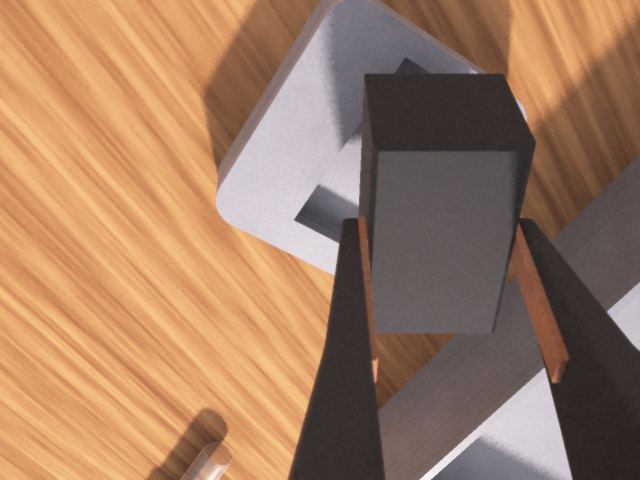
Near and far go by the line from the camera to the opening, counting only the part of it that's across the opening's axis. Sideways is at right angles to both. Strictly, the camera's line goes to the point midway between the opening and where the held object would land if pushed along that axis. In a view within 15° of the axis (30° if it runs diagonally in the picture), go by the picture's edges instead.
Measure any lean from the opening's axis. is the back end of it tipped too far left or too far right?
left
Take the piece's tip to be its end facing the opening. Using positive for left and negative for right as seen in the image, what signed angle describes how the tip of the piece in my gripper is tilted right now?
-8.0°
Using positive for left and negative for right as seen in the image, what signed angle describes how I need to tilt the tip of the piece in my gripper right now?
8.0°
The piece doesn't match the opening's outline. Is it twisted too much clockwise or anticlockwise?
anticlockwise
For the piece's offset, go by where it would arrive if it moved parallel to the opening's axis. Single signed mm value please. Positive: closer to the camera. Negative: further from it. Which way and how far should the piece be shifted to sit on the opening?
-3.5
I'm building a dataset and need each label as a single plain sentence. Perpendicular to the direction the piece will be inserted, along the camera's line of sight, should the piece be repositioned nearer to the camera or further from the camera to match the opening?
It should be repositioned further from the camera.
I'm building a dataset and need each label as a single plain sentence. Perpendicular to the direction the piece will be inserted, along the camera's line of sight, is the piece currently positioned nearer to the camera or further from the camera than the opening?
It is positioned nearer to the camera.
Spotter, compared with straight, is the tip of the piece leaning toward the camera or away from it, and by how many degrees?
Toward the camera, 4.7°
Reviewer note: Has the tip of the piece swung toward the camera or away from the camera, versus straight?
The tip has swung 4.7° toward the camera.
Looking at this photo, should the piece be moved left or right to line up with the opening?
It should be moved left.
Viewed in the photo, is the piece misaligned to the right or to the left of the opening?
Right
